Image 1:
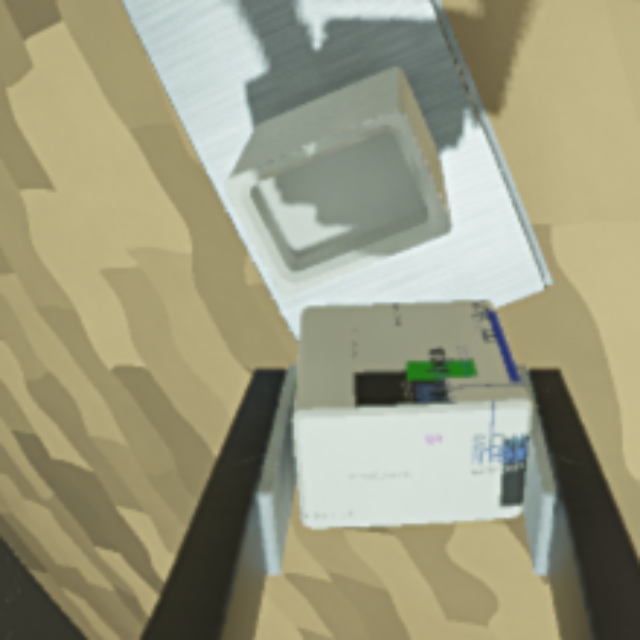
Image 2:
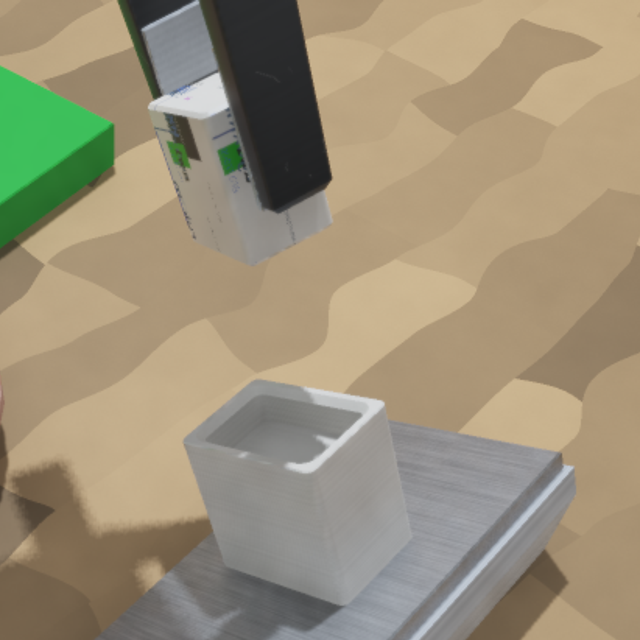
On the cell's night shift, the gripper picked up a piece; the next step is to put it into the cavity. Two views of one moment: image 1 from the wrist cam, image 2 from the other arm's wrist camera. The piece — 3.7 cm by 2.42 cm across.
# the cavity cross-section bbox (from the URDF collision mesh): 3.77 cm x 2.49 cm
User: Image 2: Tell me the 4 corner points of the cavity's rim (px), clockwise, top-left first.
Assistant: [199, 435], [256, 387], [364, 407], [306, 460]
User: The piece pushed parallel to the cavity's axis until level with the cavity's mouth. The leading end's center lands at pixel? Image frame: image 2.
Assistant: [299, 383]
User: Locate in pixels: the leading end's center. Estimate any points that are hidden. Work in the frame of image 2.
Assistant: [260, 234]
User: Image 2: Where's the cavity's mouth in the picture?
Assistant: [280, 421]
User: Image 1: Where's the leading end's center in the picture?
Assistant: [398, 355]
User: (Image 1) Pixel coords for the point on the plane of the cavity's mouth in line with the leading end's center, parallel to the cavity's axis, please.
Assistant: [396, 258]
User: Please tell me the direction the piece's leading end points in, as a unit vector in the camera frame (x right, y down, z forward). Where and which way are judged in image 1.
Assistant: [-0.08, -0.35, 0.93]
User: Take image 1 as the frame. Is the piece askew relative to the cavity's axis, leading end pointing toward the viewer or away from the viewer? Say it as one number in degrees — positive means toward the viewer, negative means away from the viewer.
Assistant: -1.6
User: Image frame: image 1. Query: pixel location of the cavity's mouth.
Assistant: [338, 207]
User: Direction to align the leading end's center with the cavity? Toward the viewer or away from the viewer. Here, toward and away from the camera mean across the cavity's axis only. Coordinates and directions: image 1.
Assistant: Toward
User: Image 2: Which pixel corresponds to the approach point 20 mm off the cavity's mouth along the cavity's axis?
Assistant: [262, 356]
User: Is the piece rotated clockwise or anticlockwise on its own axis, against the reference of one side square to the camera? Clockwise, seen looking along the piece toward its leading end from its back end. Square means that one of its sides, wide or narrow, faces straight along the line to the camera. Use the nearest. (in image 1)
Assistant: Clockwise
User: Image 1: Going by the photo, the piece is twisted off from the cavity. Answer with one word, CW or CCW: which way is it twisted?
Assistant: CW
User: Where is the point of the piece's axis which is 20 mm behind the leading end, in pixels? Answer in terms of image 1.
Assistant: [405, 412]
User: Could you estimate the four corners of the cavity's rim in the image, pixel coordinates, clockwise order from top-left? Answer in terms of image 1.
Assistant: [244, 191], [391, 130], [433, 223], [290, 278]
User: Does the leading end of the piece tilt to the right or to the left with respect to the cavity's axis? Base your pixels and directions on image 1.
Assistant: Left
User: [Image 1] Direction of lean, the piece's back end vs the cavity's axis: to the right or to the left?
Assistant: Right
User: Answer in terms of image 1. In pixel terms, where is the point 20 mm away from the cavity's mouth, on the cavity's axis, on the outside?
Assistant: [333, 242]
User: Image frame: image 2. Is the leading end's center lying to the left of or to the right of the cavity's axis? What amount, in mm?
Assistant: 7.6 mm right
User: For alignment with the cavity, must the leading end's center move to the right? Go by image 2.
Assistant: No
